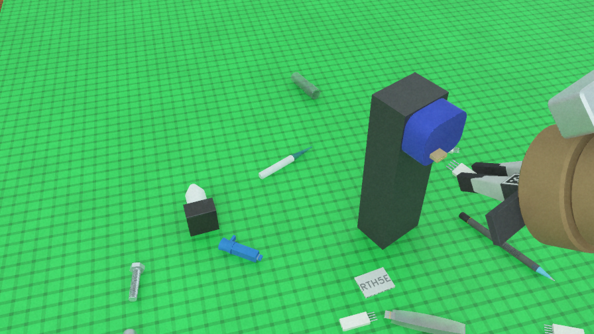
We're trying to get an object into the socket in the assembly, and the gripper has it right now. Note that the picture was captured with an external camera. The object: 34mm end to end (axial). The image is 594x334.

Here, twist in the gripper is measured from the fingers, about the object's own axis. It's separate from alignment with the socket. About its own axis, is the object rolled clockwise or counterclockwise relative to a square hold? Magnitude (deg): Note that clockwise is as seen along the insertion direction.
Hard to tell from this view: somewhere between 6.0° clockwise and 38.0° counterclockwise. A closer look or another angle would help.

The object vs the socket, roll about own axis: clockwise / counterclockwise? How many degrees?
Hard to tell from this view: probably between 1.0° clockwise and 43.0° counterclockwise. I'd look again from closer, or from another side.

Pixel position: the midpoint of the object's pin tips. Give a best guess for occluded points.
(449, 163)

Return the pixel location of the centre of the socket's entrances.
(442, 158)

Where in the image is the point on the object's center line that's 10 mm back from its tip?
(459, 170)

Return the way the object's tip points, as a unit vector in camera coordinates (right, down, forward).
[-0.61, -0.56, 0.56]

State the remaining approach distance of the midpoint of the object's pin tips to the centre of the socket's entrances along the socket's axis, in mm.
7 mm

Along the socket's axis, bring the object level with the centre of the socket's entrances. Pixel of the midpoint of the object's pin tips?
(442, 158)

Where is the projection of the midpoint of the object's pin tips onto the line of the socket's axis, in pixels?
(449, 163)
